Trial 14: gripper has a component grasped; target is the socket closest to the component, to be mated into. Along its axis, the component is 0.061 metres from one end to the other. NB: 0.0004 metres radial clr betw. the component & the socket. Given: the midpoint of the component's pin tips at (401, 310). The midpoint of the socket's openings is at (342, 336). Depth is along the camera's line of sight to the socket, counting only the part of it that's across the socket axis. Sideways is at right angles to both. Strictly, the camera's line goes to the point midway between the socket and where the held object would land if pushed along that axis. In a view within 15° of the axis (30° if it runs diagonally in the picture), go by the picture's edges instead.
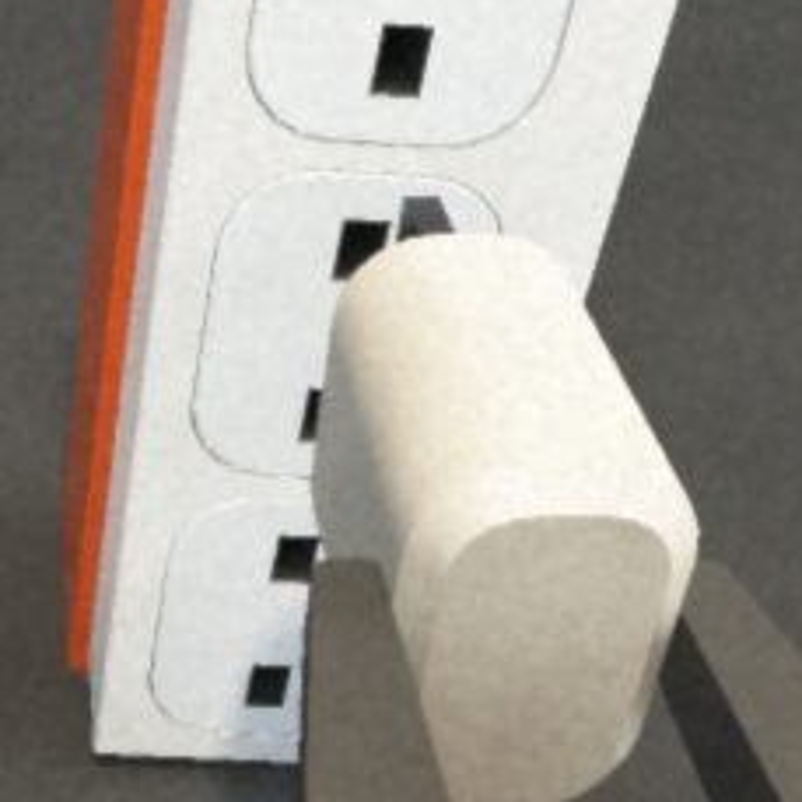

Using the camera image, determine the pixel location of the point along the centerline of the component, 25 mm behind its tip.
(446, 432)
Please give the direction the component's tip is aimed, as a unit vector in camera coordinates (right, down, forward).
[0.00, -0.62, 0.79]
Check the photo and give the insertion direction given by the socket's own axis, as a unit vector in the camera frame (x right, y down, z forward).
[0.00, -0.62, 0.79]
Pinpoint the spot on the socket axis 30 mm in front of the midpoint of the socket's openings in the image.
(388, 485)
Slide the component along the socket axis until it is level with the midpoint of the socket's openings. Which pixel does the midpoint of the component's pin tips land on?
(397, 298)
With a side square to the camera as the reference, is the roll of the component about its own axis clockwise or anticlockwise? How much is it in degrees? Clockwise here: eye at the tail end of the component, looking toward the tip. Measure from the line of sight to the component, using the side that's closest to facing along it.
clockwise, 24.9°
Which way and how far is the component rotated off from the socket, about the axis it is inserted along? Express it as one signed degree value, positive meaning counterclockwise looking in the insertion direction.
+3.9°
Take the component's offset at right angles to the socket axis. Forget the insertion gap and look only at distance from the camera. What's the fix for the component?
Move it away from the camera.
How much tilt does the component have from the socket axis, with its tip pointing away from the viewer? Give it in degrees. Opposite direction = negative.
-0.1
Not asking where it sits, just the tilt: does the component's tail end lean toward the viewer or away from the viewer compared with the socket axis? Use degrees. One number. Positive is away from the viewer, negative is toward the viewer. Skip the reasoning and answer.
0.1
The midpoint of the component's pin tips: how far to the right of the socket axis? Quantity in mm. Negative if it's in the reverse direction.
7.2
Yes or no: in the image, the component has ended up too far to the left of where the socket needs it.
No
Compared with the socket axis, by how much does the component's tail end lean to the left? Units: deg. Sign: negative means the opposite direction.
0.3
